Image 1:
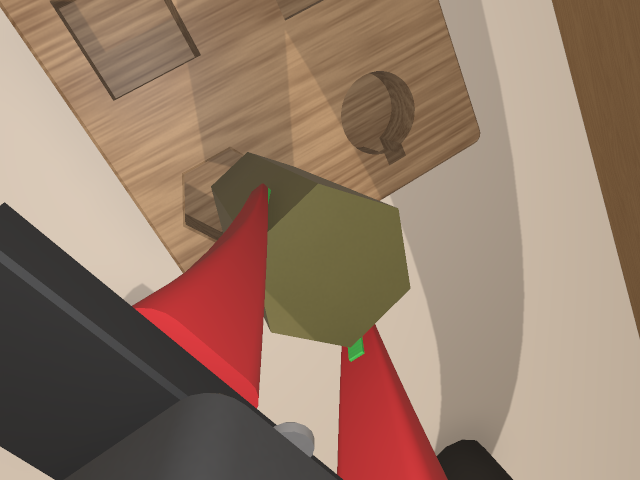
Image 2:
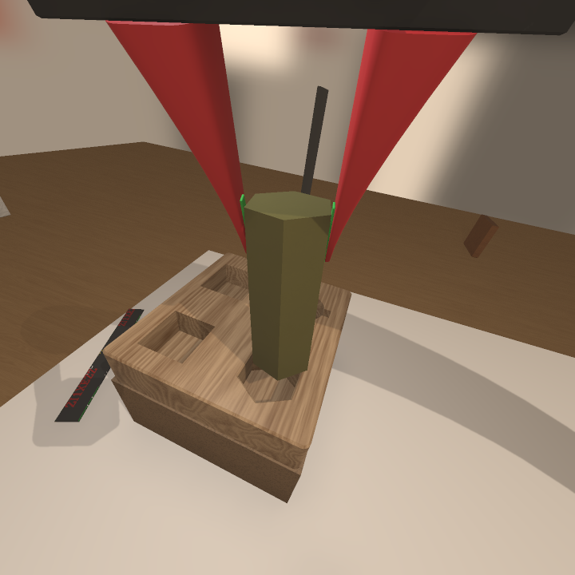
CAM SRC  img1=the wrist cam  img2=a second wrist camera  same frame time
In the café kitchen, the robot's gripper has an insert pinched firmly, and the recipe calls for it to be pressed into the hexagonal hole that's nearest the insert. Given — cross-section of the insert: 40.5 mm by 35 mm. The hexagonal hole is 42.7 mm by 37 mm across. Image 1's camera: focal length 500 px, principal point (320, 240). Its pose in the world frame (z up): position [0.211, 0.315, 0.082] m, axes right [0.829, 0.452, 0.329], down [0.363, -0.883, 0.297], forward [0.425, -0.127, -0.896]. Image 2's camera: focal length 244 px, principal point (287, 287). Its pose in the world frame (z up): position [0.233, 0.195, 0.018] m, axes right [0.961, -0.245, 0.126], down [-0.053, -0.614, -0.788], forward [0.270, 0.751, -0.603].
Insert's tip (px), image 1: (258, 200)
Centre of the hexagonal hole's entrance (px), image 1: (229, 199)
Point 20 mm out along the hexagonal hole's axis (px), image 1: (238, 211)
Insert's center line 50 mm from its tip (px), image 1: (285, 224)
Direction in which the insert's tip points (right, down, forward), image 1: [-0.29, -0.23, 0.93]
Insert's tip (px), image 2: (282, 354)
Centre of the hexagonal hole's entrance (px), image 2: (270, 373)
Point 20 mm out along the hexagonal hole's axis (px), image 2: (273, 354)
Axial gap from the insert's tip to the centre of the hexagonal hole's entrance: 10.8 mm
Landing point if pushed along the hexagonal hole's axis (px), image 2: (280, 363)
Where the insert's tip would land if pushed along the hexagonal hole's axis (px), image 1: (253, 194)

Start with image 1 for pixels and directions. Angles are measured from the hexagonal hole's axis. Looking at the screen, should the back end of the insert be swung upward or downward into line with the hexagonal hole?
downward

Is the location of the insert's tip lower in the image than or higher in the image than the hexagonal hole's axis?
Higher

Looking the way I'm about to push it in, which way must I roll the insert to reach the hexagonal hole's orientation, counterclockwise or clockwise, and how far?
Clockwise, 14°.

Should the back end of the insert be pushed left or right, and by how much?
Right, 2°

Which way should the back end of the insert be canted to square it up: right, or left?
It should be canted right.

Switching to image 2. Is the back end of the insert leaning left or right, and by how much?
Left, 5°

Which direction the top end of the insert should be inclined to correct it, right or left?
It should be inclined to the right.
